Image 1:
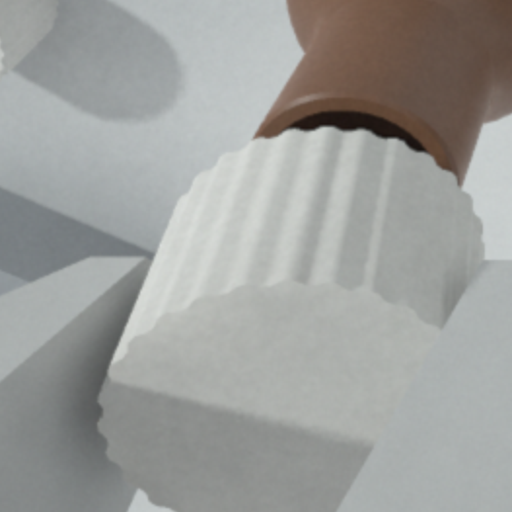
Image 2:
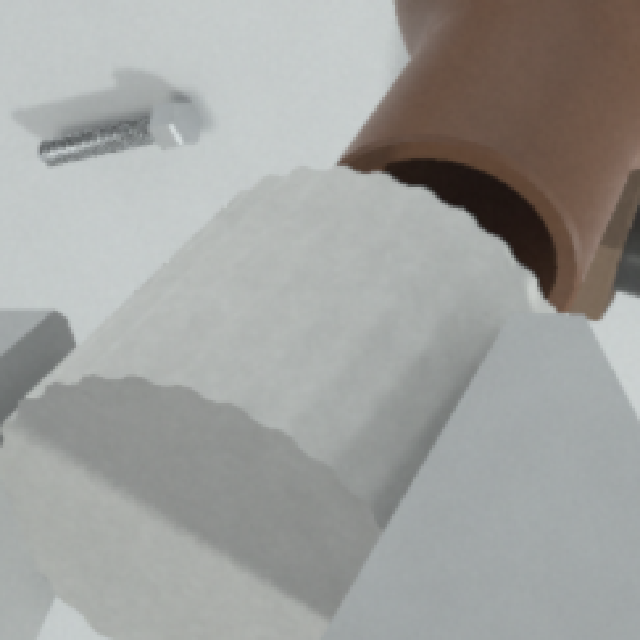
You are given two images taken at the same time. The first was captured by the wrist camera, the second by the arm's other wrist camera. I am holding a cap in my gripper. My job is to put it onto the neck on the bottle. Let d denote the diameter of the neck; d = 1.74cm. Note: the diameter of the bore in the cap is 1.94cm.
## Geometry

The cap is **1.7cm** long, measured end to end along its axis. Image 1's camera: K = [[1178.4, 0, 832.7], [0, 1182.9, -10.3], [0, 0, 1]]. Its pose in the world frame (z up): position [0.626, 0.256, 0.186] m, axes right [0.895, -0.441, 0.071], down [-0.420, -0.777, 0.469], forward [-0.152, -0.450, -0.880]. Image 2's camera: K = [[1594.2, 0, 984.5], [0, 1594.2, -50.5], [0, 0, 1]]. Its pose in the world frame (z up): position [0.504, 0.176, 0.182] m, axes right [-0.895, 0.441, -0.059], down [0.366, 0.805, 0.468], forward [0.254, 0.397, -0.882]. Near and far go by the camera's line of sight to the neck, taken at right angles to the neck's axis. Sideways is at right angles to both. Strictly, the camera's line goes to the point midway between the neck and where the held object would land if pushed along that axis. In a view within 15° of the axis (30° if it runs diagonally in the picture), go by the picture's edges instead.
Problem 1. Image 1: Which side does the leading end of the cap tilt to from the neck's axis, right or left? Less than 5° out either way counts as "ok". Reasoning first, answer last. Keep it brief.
Leading end at (331, 250)
10 mm back along its center line: (311, 340)
If it were straight, that would be at (289, 342)
The difference has a component of 19.5 px right
At about 14.58 px/mm, that's 19.5 / 14.58 = 1.3 mm
Its rear end leans asin(1.3 / 10) = 7° that way, so its leading end points left
Answer: left
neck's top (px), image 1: (353, 180)
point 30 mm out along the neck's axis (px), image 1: (216, 473)
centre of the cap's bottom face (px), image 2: (387, 328)
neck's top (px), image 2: (447, 249)
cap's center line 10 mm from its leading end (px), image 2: (288, 451)
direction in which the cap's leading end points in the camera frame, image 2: [0.21, -0.46, 0.86]
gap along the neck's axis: 8.2 mm
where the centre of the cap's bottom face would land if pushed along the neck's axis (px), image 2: (437, 241)
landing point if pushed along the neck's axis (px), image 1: (360, 186)
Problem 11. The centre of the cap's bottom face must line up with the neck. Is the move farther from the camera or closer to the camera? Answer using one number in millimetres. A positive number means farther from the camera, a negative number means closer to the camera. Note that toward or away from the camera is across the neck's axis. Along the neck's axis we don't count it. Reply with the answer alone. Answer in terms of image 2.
0.3
